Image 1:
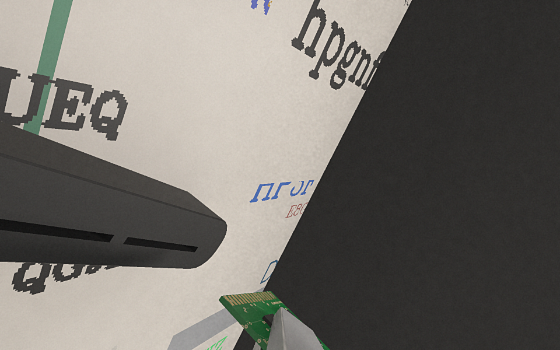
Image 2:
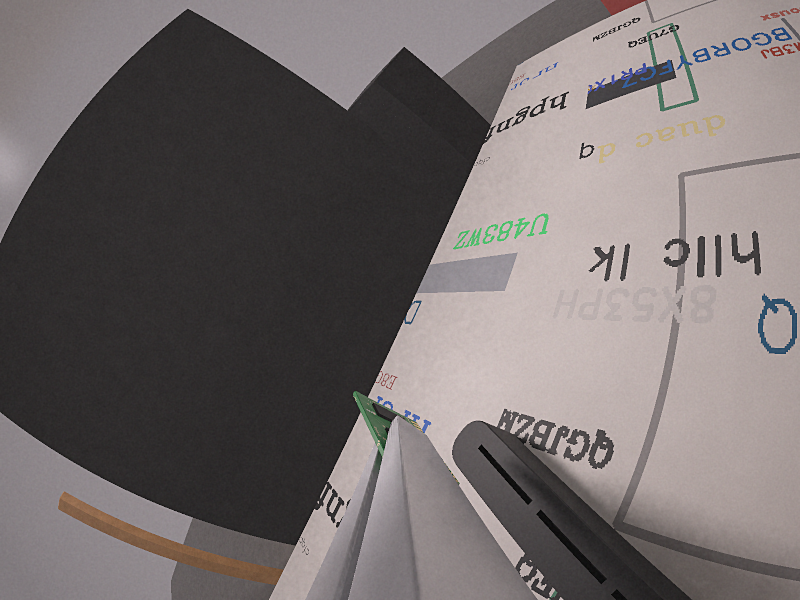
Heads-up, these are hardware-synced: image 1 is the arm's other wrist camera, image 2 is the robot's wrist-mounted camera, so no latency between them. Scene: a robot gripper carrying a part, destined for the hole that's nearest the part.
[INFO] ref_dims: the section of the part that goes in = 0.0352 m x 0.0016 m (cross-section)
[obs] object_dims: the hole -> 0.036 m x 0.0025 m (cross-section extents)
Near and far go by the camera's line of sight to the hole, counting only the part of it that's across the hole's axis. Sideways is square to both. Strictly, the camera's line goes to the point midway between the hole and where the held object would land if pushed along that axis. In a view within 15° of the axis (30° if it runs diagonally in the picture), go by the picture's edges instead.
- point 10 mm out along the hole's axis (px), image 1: (185, 263)
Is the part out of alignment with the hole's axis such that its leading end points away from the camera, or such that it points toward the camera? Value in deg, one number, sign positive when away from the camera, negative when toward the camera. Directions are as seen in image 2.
2
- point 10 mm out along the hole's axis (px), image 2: (488, 469)
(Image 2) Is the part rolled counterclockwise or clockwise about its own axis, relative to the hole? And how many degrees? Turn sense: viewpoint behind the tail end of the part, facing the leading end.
0 deg
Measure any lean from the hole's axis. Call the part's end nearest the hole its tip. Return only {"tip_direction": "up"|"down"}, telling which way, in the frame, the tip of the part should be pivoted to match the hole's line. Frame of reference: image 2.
{"tip_direction": "up"}
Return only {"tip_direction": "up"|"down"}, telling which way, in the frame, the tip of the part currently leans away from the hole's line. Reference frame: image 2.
{"tip_direction": "down"}
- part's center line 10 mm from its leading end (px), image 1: (270, 317)
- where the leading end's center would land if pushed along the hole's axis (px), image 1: (186, 239)
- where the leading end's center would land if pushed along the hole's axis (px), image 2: (486, 466)
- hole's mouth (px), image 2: (503, 472)
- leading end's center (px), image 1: (247, 294)
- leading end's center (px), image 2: (434, 452)
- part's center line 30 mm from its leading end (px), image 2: (368, 422)
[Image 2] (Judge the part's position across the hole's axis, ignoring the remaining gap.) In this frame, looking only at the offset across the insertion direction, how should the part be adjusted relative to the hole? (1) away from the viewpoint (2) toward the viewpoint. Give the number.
2
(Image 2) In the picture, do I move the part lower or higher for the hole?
Move it lower in the picture.
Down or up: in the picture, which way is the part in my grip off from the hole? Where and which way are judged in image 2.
up
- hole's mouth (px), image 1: (165, 245)
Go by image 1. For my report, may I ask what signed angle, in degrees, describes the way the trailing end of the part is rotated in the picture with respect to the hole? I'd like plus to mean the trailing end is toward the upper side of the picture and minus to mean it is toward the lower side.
-4°
